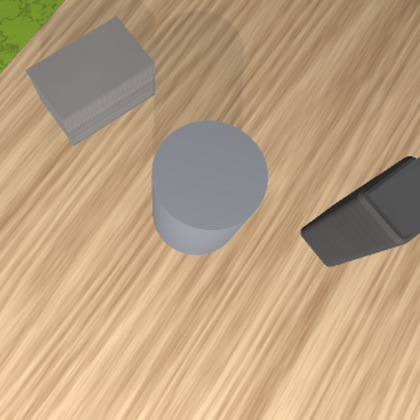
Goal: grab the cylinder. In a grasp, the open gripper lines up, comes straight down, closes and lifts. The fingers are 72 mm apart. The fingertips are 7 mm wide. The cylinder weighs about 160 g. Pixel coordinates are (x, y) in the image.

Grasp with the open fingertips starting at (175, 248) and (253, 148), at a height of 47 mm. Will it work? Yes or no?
Yes
